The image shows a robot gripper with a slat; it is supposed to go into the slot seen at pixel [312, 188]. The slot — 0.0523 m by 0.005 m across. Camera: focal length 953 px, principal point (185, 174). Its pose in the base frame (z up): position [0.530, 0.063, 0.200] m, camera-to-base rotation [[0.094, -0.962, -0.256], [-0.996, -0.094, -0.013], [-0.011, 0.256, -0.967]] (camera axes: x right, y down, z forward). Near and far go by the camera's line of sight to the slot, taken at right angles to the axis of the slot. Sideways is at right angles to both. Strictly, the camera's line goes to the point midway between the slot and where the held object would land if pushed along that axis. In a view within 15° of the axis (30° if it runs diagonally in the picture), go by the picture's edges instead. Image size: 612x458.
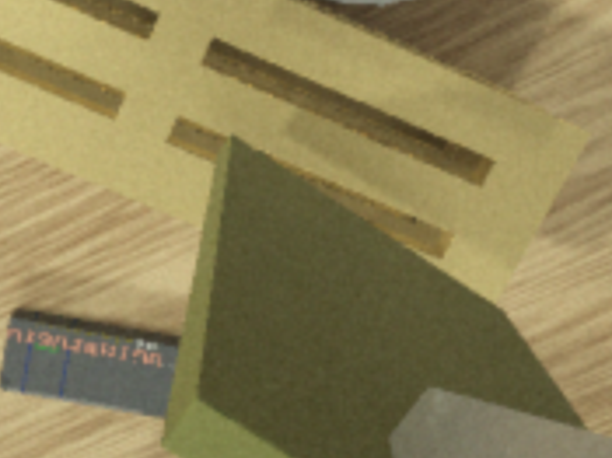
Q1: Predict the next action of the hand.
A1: Swing the slat's rear end 2 deg to the right and 3 deg away from the viewer, pivoting on its tip. Twist it 9 deg anticlockwise, as seen from its rear end. Shift the slat 3.9 mm to the left and 5.7 mm toward the viewer. Then push it straight in.

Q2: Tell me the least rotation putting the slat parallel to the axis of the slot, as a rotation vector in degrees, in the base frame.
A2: [4, -2, 0]

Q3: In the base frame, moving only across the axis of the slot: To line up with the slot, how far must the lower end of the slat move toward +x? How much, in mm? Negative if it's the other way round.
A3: 2.8

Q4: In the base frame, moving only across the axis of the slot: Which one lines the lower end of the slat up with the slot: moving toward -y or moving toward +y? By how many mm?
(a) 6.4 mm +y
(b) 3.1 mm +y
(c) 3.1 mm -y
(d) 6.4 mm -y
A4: a

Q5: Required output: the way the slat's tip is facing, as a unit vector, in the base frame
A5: [-0.03, -0.06, -1.00]

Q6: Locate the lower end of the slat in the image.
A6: (361, 233)

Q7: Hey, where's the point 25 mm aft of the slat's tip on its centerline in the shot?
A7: (381, 285)

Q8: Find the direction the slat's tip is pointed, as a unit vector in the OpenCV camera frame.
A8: [0.07, -0.22, 0.97]

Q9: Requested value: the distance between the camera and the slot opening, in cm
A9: 16.4 cm

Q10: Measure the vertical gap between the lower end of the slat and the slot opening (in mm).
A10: 13.7 mm

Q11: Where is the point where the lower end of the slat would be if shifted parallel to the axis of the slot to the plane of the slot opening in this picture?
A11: (347, 207)

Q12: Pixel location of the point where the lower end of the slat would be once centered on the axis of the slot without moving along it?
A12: (323, 212)
